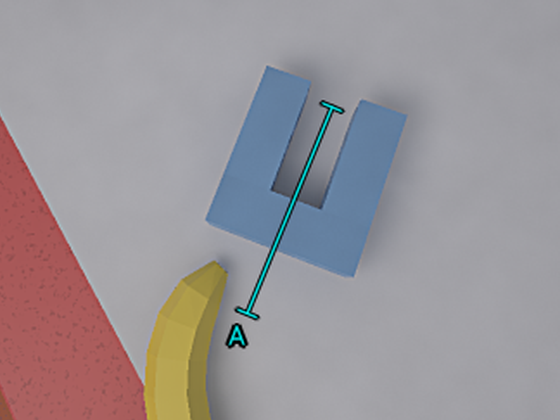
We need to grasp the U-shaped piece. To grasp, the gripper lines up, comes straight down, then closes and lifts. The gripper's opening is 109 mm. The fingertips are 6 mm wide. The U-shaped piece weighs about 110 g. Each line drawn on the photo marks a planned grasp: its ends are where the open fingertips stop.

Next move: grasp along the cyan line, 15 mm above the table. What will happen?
It's held firmly, and lifts cleanly.
